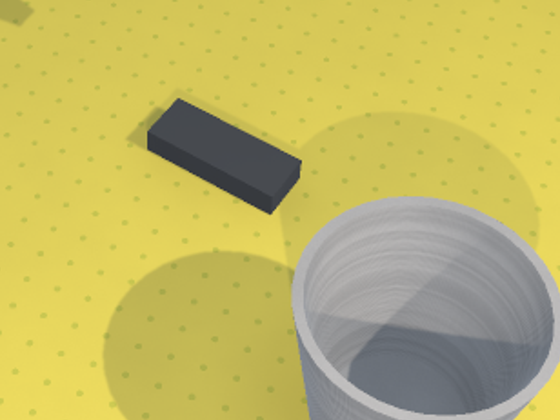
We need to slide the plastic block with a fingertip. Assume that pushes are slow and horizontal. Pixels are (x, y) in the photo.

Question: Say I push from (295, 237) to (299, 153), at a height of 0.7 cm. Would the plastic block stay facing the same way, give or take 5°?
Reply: No
